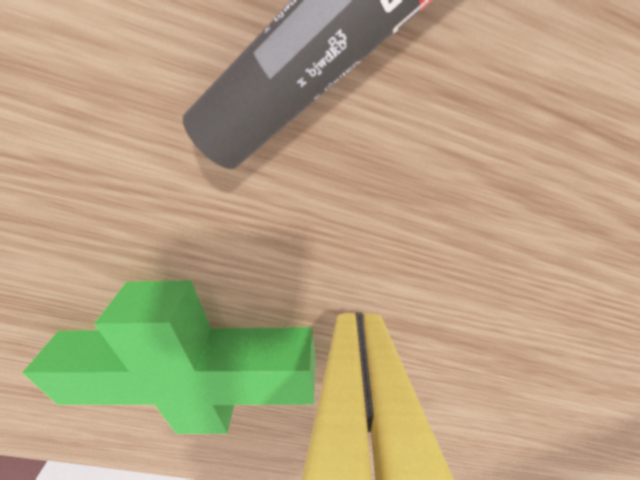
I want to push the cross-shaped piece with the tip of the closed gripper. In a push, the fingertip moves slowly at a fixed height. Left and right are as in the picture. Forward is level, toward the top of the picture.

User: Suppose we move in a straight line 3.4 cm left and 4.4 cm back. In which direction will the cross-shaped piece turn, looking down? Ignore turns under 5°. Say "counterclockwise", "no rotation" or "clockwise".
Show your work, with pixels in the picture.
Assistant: The push goes from [358, 320] to [271, 387].
In the picture, it goes mostly left.
The center of mass is at [182, 366]. Projected to the push's height, it's at [180, 371].
The push's line passes below the center of mass.
Pushing left, below the center of mass, turns it clockwise.
Answer: clockwise

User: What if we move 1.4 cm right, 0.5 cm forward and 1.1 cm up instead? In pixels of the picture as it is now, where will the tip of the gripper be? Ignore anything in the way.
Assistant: [409, 339]
